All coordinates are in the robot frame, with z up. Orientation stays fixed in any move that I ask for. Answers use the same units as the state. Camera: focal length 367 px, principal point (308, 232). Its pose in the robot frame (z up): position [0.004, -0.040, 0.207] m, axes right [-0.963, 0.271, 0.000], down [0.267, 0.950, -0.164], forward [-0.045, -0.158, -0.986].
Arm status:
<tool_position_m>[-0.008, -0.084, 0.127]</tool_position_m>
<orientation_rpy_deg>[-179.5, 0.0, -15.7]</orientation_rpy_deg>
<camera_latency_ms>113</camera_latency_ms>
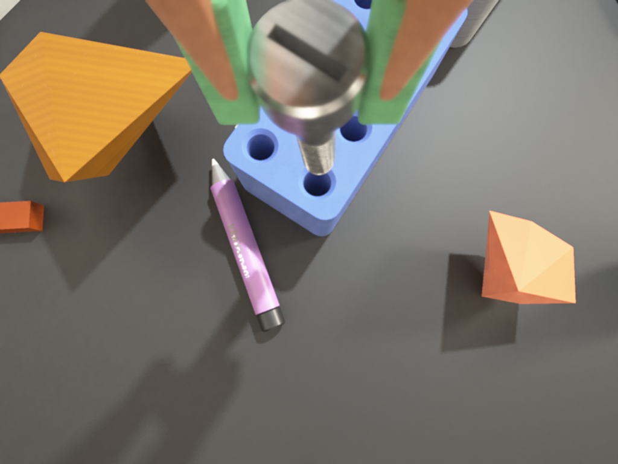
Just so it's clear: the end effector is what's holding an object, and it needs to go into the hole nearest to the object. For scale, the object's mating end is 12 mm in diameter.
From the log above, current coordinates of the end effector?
[-0.008, -0.084, 0.127]
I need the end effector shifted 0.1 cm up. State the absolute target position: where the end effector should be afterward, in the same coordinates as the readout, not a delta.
[-0.008, -0.084, 0.128]
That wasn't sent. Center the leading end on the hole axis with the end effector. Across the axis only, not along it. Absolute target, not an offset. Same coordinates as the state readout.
[-0.008, -0.084, 0.127]
